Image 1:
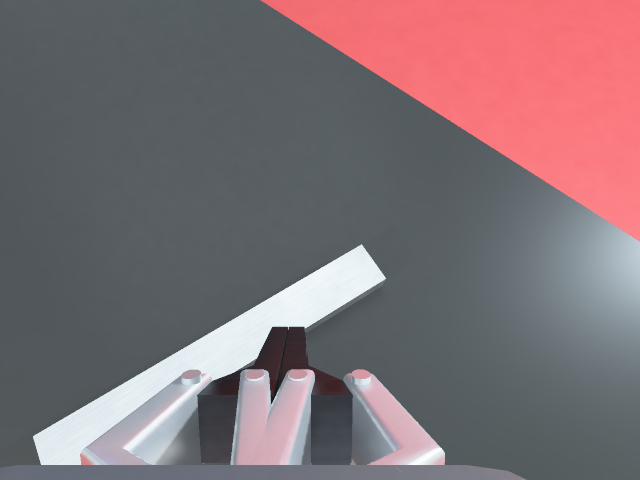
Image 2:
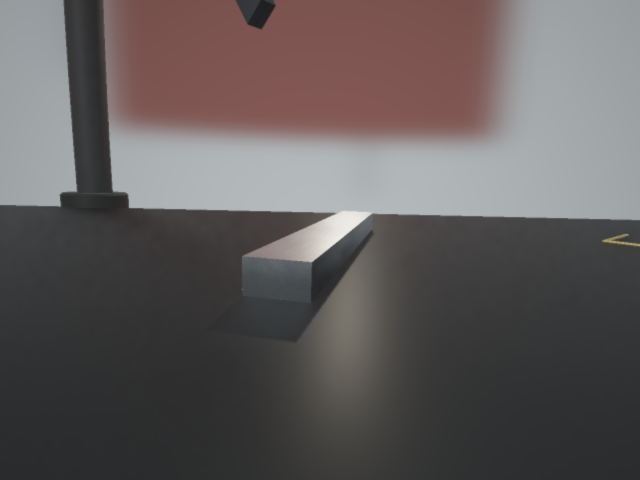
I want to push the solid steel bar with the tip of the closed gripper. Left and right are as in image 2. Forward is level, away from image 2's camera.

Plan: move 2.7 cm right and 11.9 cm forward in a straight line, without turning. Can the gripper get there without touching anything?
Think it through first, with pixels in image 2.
Path of the gripper's tip: (261, 15) to (310, 71)
Height above the table: 14.9 cm to 14.9 cm
Nothing is in the way.
Answer: Yes.
